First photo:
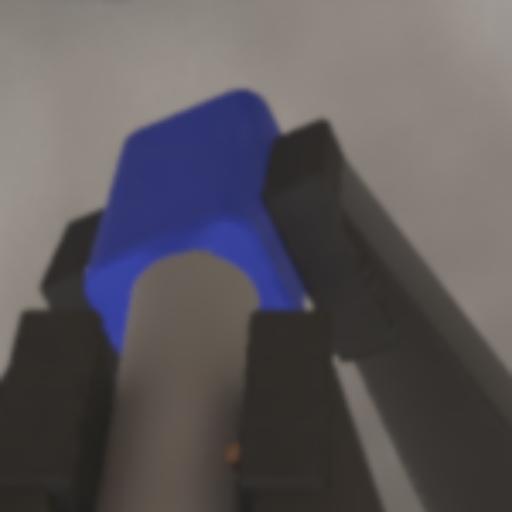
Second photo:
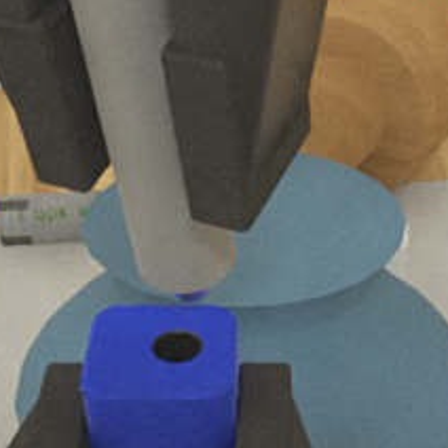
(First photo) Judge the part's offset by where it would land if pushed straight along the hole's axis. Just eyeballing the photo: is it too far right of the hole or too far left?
It's too far left.
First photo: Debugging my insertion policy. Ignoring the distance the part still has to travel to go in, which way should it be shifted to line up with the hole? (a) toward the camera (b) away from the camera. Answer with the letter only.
b
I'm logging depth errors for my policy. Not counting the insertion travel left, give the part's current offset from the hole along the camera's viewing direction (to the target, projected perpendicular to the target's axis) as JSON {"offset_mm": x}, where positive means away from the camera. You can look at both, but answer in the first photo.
{"offset_mm": -5.9}
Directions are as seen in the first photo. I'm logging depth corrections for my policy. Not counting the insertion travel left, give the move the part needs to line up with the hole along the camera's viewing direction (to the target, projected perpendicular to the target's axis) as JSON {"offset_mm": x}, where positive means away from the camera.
{"offset_mm": 5.9}
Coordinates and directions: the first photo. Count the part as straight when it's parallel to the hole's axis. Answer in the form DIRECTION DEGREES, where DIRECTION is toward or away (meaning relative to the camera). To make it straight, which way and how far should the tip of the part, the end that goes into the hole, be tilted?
away 9
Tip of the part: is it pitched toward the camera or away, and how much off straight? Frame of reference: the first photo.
Toward, 9°
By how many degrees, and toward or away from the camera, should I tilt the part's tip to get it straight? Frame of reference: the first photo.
9 degrees, away from the camera.
